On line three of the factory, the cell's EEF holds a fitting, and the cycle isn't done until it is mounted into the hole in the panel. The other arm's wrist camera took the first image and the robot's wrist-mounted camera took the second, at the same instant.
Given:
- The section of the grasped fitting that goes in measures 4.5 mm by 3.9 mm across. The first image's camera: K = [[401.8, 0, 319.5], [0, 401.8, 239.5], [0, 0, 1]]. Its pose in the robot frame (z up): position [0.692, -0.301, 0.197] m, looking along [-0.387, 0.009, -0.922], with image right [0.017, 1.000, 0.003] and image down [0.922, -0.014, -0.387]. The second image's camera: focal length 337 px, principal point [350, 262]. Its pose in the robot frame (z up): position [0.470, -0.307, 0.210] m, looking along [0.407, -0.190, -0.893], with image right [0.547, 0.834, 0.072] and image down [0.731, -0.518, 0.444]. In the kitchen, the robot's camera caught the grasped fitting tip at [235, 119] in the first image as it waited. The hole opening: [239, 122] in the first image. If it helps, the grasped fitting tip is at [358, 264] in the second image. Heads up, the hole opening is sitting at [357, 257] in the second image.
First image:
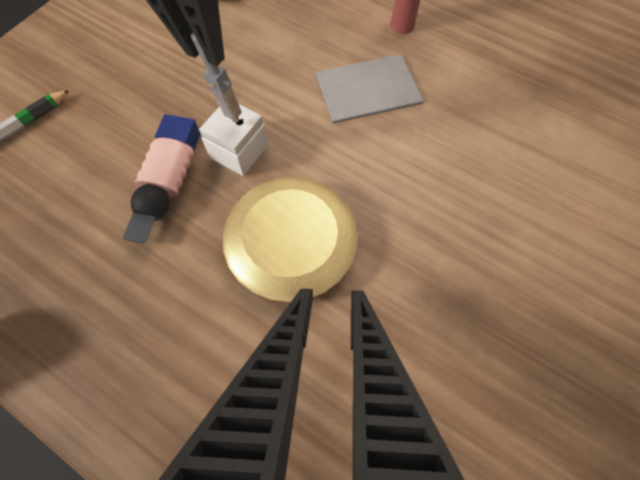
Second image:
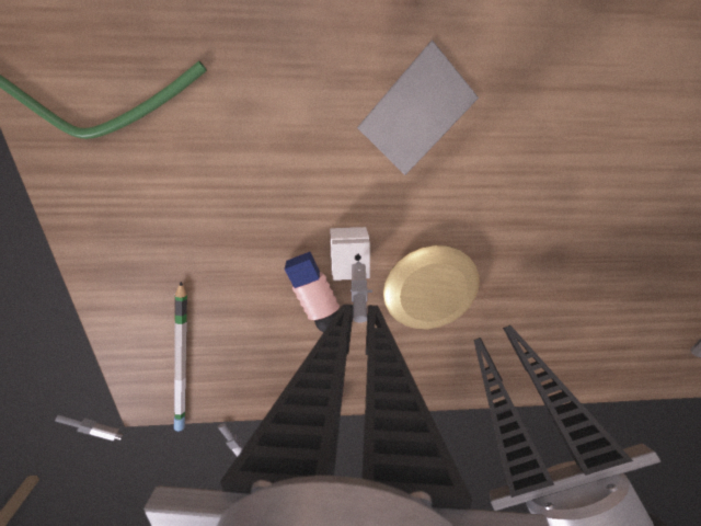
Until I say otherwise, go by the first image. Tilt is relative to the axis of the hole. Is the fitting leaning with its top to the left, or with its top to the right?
Top to the left
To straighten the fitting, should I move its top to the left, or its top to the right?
Top to the right
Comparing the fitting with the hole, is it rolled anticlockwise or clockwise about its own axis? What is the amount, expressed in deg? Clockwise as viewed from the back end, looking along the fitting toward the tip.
Can't tell exactly from this view: somewhere between 16° clockwise and 18° anticlockwise. I'd look again from closer, or from another side.
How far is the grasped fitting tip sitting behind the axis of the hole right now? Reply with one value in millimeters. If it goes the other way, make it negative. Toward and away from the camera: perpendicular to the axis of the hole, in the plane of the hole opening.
-1.4
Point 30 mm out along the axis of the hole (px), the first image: [227, 78]
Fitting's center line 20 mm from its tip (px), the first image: [223, 91]
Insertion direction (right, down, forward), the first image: [0.00, 0.39, 0.92]
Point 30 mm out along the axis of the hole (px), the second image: [362, 282]
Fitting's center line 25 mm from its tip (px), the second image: [359, 288]
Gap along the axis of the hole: 4.5 mm
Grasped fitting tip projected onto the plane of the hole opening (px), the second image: [357, 260]
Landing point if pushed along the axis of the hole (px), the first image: [237, 125]
